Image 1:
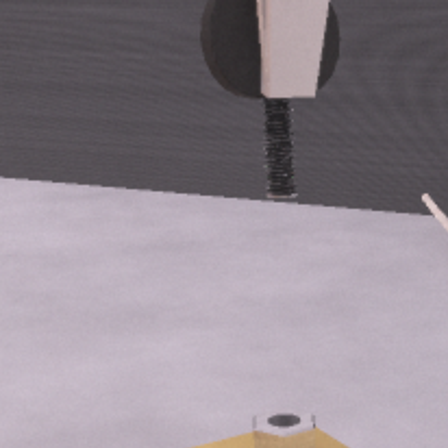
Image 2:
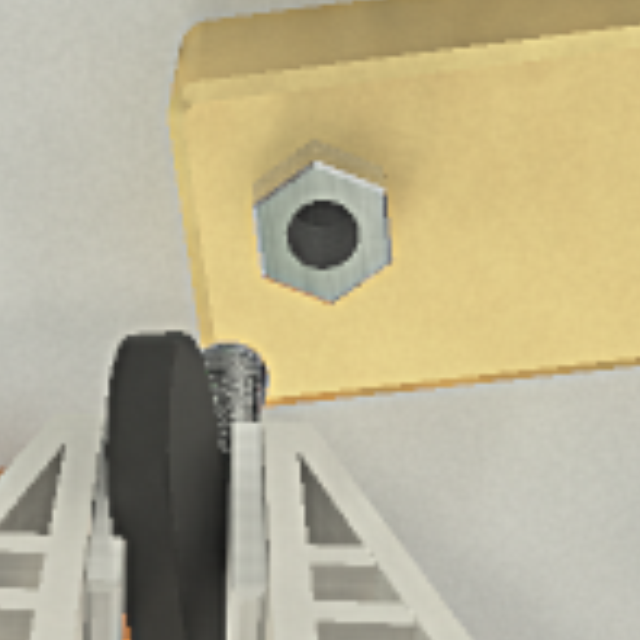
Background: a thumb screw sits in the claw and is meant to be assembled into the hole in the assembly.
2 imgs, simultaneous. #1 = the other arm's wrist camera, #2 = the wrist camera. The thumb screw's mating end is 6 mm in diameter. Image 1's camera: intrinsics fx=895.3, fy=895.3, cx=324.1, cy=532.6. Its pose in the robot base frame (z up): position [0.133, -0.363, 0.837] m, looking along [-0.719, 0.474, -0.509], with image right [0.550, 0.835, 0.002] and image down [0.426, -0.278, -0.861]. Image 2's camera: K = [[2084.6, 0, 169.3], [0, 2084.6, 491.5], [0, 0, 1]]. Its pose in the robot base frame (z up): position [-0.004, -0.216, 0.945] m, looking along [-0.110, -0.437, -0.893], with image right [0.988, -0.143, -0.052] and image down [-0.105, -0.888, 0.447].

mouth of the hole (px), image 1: (284, 420)
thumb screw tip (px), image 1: (281, 196)
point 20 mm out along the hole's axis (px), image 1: (281, 321)
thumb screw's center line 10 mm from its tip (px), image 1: (278, 136)
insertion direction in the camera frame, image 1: [0.00, 0.86, 0.51]
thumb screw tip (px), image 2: (230, 377)
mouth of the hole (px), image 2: (322, 235)
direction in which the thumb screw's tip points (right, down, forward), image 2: [0.15, -0.44, 0.88]
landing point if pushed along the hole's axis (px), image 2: (242, 195)
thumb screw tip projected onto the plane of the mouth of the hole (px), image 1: (286, 404)

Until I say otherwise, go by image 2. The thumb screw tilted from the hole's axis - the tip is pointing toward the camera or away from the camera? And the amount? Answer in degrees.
0°

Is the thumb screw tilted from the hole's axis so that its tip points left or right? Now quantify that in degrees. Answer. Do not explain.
6° right

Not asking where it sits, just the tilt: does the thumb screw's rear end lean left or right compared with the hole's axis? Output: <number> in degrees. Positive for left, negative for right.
6

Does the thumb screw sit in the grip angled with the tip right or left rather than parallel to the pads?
right

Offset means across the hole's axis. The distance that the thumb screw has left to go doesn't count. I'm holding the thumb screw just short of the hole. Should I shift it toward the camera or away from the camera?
I should shift it away from the camera.

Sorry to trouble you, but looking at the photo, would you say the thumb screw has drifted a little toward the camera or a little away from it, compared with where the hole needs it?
toward
